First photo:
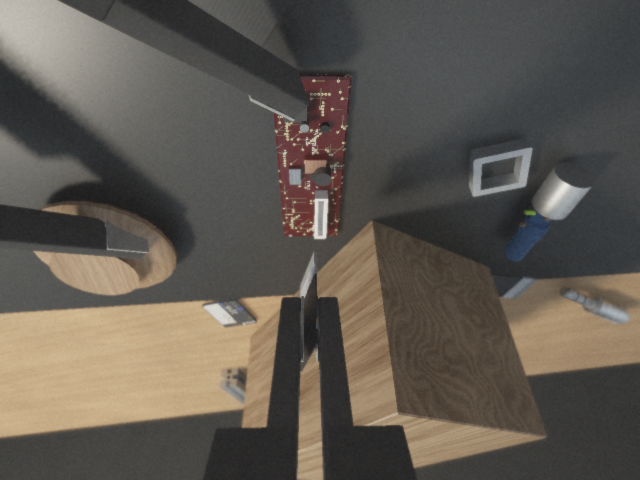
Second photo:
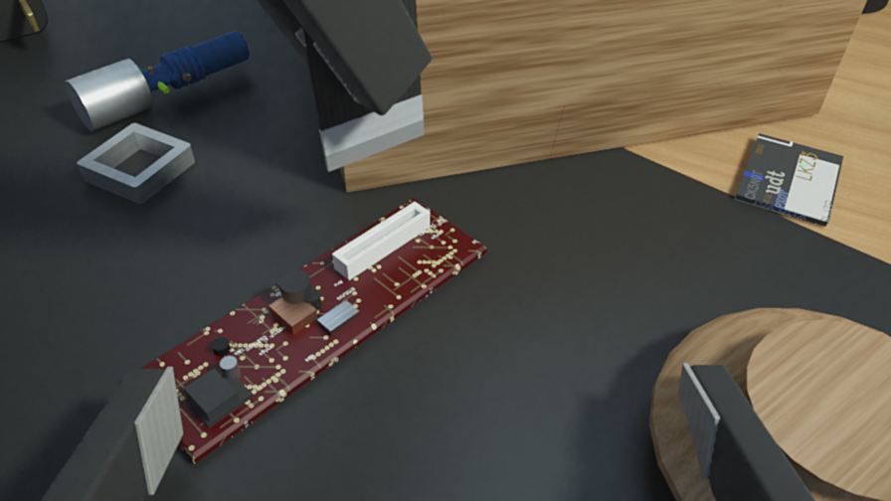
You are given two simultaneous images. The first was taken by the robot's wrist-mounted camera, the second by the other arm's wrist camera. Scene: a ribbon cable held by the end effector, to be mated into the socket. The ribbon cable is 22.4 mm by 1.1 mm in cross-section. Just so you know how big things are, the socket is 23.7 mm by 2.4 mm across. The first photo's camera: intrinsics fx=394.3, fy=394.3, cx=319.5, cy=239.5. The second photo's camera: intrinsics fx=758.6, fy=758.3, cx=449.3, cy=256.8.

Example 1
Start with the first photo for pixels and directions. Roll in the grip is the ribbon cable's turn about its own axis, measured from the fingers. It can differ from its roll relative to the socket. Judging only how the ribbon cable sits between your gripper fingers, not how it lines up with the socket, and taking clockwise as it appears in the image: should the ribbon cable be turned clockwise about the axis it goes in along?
No
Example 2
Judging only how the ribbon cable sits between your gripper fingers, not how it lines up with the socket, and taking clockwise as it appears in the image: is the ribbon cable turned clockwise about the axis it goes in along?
Yes
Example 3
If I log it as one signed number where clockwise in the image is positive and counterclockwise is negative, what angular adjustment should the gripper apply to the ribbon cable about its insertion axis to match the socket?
-13.9°
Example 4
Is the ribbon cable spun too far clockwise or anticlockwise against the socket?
clockwise
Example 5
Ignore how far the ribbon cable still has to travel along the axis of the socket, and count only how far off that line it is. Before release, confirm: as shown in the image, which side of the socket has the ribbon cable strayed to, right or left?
Left
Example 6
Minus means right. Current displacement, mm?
6 mm
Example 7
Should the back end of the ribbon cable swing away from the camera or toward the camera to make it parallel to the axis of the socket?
Away
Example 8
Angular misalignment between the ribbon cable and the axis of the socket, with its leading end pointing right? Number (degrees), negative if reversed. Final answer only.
-0.2
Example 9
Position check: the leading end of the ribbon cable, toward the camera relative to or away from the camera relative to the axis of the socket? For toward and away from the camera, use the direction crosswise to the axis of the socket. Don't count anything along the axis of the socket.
Toward
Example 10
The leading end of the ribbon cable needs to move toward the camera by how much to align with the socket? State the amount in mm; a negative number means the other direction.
-5
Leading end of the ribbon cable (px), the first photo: (308, 269)
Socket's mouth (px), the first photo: (320, 219)
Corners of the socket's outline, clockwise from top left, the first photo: (318, 201), (324, 201), (322, 236), (317, 236)
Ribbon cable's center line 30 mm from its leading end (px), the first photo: (308, 339)
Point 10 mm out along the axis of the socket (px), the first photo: (321, 237)
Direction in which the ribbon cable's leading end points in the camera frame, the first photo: [-0.02, -0.76, 0.65]
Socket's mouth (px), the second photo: (382, 232)
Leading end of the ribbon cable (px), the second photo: (376, 151)
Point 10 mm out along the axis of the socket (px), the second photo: (380, 201)
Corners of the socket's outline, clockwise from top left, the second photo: (341, 253), (414, 207), (421, 212), (348, 259)
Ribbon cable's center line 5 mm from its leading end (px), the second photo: (374, 132)
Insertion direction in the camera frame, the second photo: [-0.01, 0.71, 0.71]
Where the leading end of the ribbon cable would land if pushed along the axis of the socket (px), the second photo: (383, 253)
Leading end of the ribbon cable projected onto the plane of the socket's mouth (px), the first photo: (308, 212)
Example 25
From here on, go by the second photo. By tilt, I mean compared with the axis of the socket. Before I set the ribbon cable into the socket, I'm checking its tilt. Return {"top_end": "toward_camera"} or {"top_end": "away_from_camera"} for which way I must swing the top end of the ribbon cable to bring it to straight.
{"top_end": "away_from_camera"}
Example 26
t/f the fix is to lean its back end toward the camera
false
